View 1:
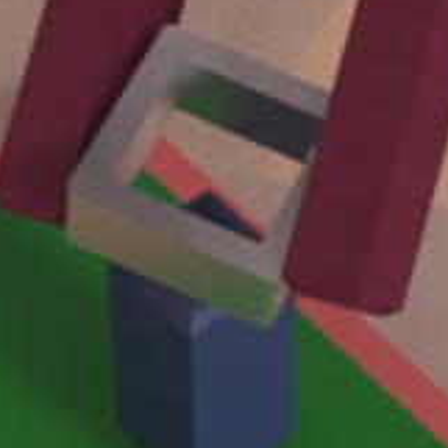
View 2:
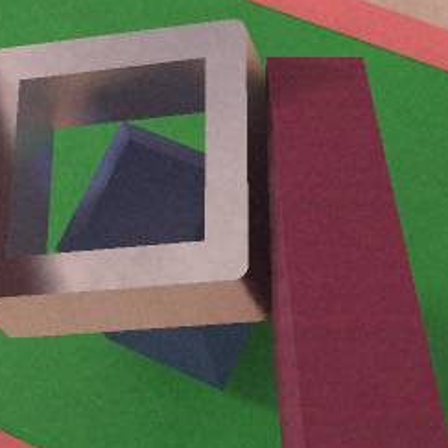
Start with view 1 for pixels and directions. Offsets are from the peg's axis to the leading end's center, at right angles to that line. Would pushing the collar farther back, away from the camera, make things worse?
Yes
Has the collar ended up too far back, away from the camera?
Yes
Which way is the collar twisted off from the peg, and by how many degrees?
Counterclockwise, 25°
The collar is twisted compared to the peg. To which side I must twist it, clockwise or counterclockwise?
Clockwise
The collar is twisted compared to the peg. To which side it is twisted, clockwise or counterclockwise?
Counterclockwise
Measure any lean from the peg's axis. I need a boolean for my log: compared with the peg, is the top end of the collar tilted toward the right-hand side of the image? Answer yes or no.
yes
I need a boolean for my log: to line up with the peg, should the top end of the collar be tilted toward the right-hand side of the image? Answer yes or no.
no
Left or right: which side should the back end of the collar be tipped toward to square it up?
Left
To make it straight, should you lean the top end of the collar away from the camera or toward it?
away
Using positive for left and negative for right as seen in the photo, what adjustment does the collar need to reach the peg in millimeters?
+1 mm
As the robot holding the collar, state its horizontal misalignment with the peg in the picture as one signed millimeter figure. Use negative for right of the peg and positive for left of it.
-1 mm
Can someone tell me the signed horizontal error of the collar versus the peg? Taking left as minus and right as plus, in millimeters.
+1 mm
